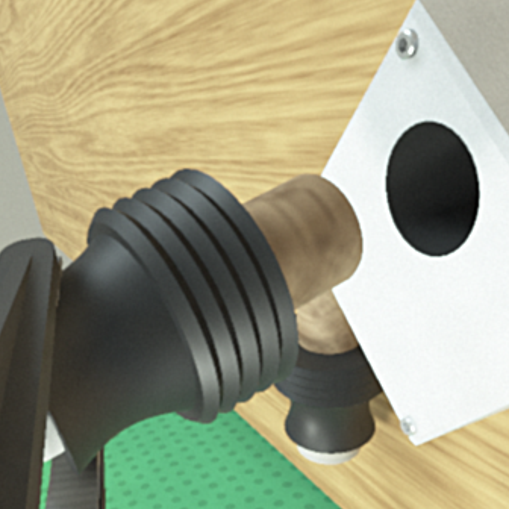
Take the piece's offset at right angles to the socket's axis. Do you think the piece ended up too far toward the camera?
No
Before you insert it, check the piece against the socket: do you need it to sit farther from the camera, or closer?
Closer
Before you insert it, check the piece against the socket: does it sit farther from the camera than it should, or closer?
Farther
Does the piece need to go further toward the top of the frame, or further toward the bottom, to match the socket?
Further toward the top
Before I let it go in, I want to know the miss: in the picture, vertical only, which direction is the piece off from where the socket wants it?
Down
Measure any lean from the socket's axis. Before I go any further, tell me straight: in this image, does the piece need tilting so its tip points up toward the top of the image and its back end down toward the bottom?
No
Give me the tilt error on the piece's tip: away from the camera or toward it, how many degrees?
Away from the camera, 4.4°
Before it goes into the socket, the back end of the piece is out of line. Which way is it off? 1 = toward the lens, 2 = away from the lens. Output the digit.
1
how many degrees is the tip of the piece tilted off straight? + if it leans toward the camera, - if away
-4.4°
